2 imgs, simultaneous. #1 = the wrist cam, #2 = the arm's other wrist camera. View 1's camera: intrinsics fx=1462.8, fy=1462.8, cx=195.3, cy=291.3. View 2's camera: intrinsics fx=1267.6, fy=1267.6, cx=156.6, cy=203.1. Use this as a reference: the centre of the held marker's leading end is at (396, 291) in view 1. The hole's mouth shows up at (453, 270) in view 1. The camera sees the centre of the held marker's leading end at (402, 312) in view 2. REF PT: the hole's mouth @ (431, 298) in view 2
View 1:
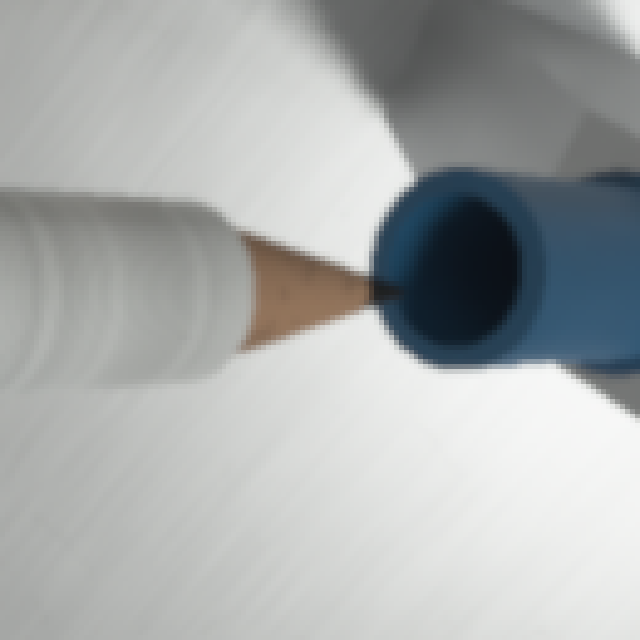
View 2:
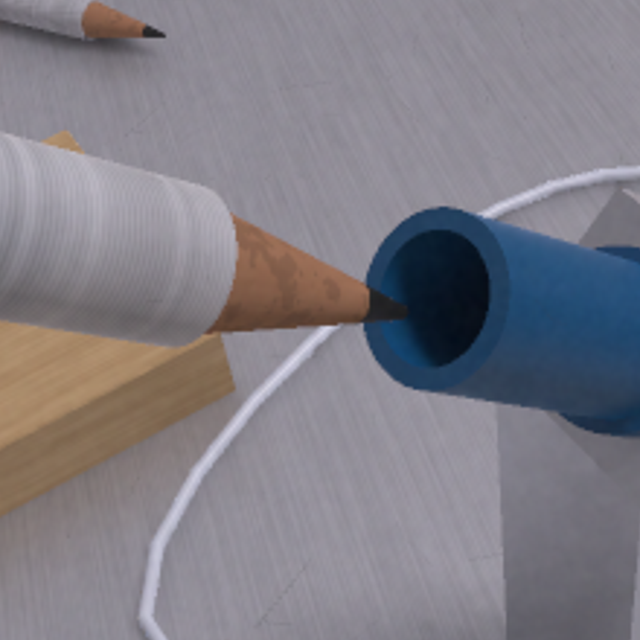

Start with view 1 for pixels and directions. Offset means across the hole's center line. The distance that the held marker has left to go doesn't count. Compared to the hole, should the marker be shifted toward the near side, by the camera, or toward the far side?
Toward the near side, 2.4 mm.
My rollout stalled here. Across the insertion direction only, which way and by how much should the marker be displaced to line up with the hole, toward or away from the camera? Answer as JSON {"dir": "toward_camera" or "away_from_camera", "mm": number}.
{"dir": "toward_camera", "mm": 2.4}
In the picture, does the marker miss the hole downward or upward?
It misses downward in the picture.
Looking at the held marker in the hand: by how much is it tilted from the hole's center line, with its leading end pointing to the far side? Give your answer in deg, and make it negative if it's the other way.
0.0
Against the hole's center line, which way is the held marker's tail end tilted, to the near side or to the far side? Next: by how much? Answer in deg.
0.0°
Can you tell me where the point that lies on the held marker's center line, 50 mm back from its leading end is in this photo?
(37, 291)
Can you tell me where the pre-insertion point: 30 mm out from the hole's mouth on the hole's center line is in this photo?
(278, 266)
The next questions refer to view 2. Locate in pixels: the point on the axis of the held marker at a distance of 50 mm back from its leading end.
(34, 234)
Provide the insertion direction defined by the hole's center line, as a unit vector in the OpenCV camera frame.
[0.77, 0.19, 0.61]
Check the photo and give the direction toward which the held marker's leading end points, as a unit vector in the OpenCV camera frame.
[0.77, 0.19, 0.61]
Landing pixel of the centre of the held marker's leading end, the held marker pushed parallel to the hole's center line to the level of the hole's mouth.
(443, 321)
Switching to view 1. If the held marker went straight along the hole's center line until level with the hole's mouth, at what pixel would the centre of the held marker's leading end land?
(433, 291)
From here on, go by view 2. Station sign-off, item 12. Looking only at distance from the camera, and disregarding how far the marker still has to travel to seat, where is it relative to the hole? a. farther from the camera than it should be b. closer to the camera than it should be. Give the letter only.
b
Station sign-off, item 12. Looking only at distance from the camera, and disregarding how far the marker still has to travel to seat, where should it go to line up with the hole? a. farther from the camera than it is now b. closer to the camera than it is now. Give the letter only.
a
